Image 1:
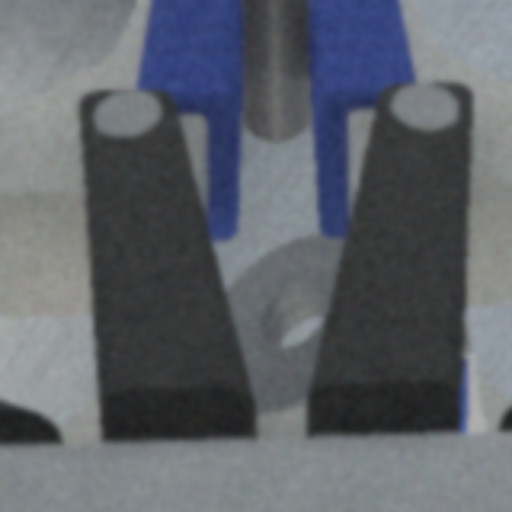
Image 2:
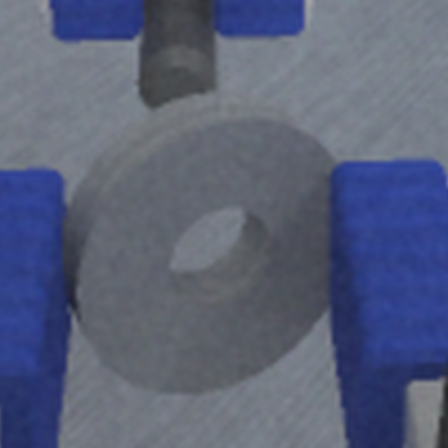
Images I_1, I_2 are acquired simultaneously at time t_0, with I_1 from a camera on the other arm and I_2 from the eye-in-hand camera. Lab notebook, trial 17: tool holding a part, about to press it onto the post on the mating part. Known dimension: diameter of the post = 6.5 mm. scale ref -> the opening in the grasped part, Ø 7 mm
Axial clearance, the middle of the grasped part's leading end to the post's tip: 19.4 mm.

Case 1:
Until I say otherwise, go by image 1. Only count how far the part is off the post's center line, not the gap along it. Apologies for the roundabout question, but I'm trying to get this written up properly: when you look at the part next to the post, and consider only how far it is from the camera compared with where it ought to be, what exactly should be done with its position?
Move it farther from the camera

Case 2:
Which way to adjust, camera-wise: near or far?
Far.

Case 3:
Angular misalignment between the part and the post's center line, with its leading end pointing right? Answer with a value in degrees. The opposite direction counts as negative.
-21

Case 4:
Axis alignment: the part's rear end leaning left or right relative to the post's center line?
Right
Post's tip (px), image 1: x=277, y=128
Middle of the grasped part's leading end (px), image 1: x=293, y=314
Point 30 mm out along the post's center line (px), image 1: x=281, y=398
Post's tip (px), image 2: x=177, y=90
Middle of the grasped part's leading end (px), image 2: x=196, y=223
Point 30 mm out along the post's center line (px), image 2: x=176, y=344
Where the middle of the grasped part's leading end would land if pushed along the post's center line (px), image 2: x=194, y=79
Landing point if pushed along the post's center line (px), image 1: x=291, y=134

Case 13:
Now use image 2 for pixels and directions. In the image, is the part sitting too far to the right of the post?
Yes

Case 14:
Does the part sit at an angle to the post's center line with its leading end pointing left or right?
Left

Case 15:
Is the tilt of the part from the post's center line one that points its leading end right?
No
